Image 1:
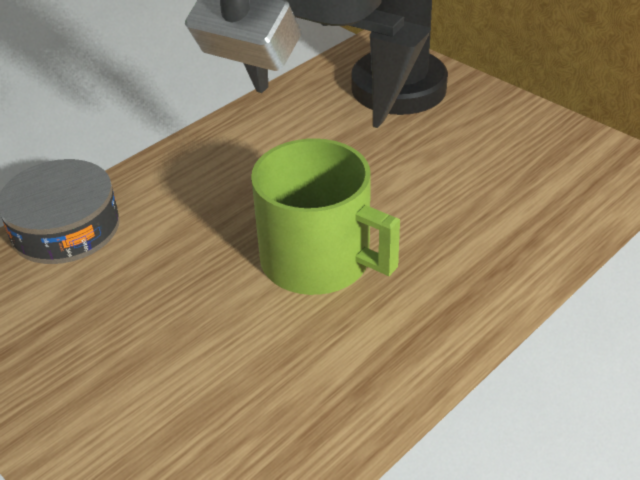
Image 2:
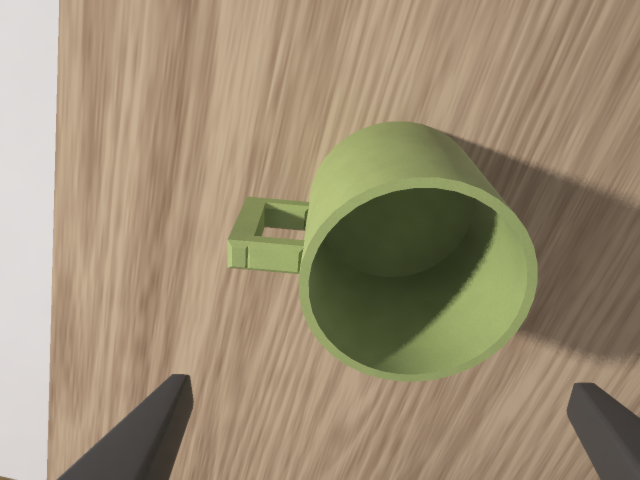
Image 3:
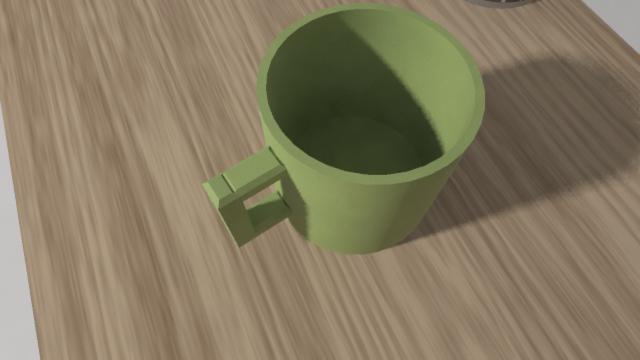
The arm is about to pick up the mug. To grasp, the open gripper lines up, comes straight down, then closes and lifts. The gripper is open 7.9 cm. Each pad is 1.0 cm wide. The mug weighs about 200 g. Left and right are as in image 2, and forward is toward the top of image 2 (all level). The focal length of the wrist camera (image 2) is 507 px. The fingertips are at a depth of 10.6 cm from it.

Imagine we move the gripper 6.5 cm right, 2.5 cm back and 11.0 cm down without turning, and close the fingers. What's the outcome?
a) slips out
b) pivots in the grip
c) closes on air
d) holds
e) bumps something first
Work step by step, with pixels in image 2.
Open fingertips: (416, 257) and (605, 260)
Their height above the table: 3.9 cm
Way in: clear.
The fingers overlap it by 3.9 cm from their tips.
Width at the pads: 0.5 cm
Once gripped, the pads press on it head-on.
Weight: about 200 g
Center of mass: (387, 232), 4.5 cm horizontally from the middle of where it's gripped
The pads can hold that.
Answer: d
